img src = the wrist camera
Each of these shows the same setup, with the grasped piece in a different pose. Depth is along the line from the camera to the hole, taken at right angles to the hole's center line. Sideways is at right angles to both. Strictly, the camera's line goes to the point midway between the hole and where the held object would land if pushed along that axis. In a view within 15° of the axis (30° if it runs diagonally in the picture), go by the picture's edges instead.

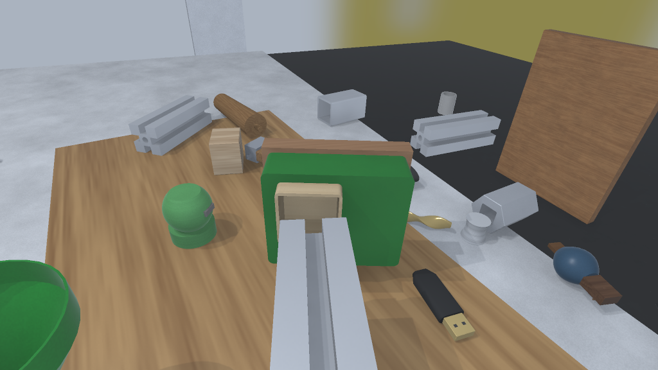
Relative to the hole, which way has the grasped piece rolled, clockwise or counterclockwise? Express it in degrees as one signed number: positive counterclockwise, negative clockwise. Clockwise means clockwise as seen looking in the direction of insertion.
+1.3
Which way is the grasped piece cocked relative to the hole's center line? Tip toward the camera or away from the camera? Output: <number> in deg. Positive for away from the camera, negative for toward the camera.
+2.2
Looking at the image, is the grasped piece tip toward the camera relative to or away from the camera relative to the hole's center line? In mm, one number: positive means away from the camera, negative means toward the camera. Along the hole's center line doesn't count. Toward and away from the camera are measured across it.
-1.0
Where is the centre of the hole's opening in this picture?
(308, 220)
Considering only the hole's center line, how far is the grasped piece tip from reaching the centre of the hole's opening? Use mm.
18.5 mm

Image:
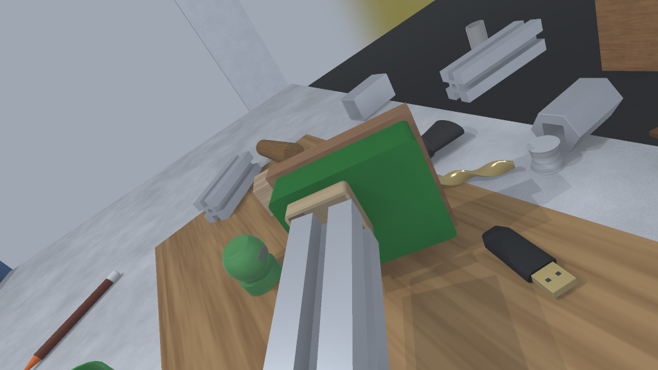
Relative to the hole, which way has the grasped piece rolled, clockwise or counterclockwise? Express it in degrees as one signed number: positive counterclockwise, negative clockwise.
-0.7
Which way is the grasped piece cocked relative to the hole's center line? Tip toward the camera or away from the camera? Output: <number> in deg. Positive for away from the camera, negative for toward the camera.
-6.2
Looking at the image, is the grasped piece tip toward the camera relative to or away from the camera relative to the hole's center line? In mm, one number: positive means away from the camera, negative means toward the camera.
-5.5
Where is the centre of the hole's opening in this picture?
(330, 229)
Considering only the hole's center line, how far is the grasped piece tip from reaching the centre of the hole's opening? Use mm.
8.0 mm

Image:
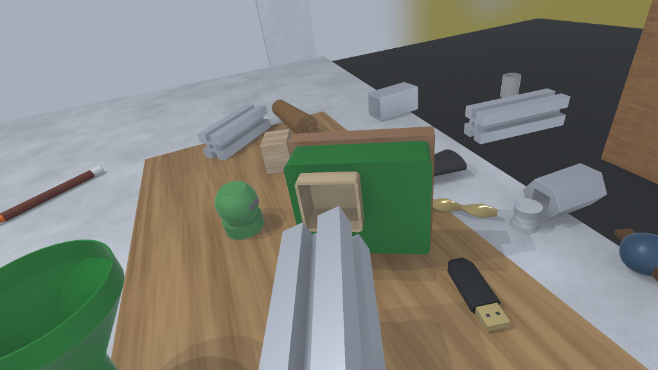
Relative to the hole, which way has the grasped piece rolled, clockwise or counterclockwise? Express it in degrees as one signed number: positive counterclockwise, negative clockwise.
+22.1
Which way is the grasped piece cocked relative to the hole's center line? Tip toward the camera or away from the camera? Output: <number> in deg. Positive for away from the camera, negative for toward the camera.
+2.5
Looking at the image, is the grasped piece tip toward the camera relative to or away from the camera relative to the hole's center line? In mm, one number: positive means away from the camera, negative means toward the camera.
-3.5
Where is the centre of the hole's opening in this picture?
(329, 208)
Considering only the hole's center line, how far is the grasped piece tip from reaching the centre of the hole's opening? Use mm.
28.6 mm

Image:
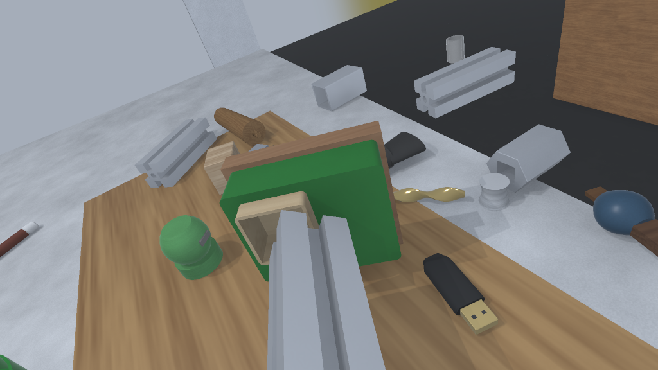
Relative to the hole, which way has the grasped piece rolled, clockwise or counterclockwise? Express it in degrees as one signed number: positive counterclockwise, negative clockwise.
-30.2
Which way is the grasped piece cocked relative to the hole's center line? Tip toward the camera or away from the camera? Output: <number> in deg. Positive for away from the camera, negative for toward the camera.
+3.1
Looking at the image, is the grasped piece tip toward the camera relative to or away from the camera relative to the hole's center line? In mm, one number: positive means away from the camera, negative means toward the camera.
-3.8
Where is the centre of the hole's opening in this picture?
(280, 237)
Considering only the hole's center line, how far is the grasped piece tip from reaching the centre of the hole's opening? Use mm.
3.1 mm

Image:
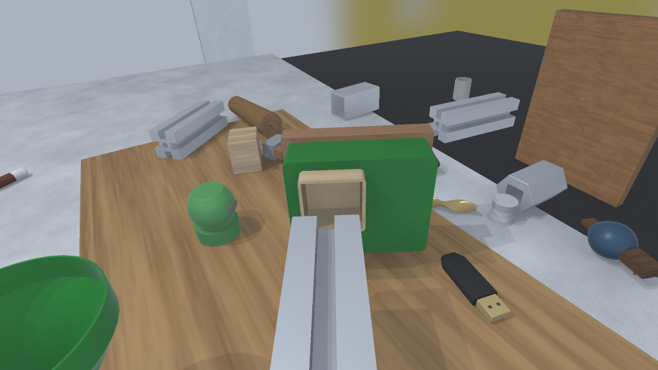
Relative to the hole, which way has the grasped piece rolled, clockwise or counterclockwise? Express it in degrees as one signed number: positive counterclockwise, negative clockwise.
-0.3
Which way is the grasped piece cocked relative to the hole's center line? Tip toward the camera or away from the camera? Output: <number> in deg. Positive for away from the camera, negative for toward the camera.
-0.1
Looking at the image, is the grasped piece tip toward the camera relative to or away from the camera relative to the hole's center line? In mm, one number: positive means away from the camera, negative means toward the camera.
+3.5
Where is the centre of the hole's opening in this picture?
(332, 207)
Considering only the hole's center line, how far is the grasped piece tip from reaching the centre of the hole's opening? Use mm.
21.1 mm

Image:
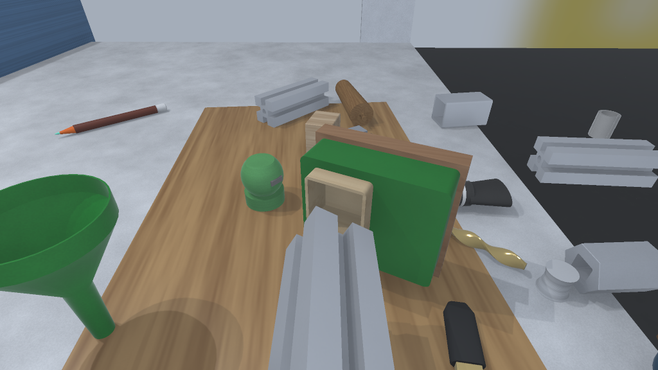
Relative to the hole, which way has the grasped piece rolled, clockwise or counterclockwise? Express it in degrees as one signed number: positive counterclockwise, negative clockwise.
-29.3
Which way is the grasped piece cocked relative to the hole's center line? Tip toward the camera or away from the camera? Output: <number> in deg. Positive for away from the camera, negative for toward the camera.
+14.2
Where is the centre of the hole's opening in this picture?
(333, 210)
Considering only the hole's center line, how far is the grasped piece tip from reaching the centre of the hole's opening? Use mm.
20.1 mm

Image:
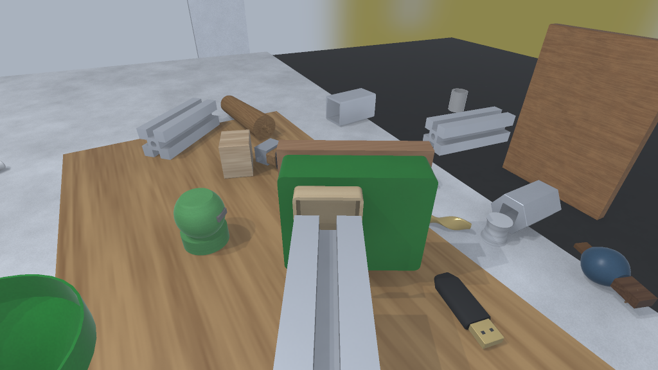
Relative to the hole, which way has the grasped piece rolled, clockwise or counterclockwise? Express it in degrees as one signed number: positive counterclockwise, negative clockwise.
0.0
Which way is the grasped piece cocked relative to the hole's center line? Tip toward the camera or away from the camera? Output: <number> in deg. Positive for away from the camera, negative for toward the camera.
0.0
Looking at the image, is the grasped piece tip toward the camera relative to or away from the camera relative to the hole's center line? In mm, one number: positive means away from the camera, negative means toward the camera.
0.0
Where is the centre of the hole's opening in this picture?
(327, 225)
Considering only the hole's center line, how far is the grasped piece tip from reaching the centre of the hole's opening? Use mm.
11.1 mm

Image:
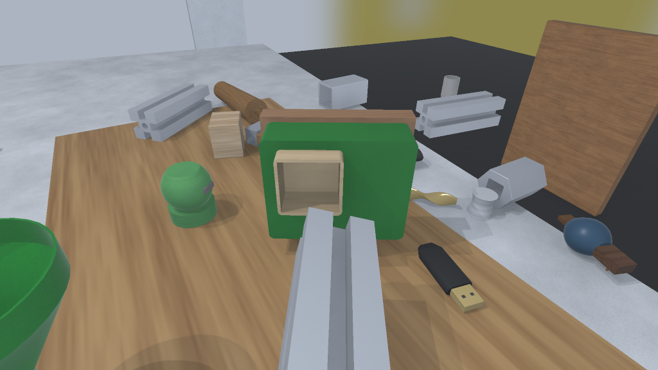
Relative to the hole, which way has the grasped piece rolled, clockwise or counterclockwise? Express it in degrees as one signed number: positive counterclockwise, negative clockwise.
-13.7
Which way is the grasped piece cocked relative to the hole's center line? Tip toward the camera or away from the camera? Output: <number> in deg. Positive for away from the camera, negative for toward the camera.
-1.7
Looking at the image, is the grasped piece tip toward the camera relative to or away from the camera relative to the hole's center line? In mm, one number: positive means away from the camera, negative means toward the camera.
+11.8
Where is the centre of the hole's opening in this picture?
(309, 189)
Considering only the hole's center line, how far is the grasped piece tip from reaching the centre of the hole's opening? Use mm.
22.7 mm
